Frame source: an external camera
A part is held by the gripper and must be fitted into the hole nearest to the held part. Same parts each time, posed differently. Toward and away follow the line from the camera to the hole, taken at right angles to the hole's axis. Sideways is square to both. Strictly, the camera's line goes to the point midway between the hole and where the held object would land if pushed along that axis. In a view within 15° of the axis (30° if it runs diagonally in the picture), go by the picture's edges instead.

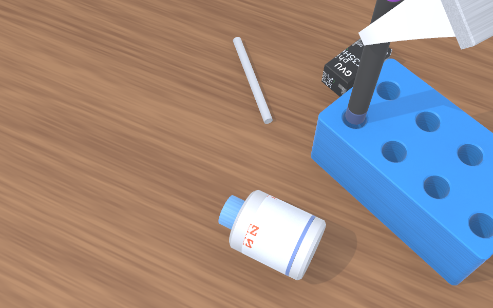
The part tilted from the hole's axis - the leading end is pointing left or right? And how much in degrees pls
0 degrees

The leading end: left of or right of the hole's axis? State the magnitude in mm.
left, 0.1 mm
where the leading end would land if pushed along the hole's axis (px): (354, 117)

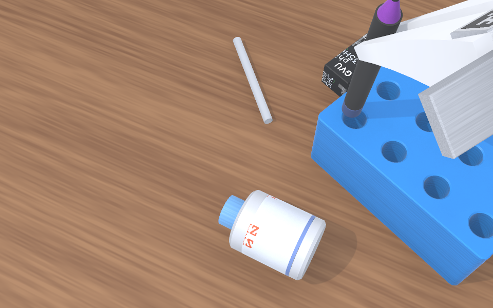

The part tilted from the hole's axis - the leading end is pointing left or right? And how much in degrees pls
left, 3 degrees

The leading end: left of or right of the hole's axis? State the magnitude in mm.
left, 3.7 mm
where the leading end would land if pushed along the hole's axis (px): (350, 112)

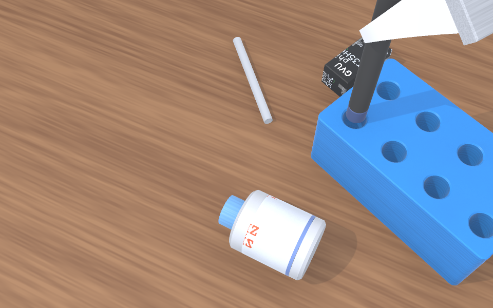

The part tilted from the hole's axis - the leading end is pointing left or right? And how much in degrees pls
0 degrees

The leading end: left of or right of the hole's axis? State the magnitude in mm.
0.0 mm
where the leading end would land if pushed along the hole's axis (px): (354, 117)

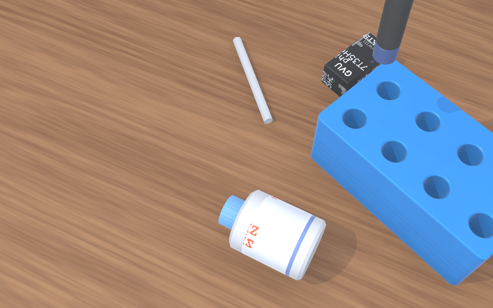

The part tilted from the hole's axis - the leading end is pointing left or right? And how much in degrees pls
right, 2 degrees

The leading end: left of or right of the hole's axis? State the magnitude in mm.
right, 5.3 mm
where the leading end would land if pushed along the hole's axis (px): (361, 125)
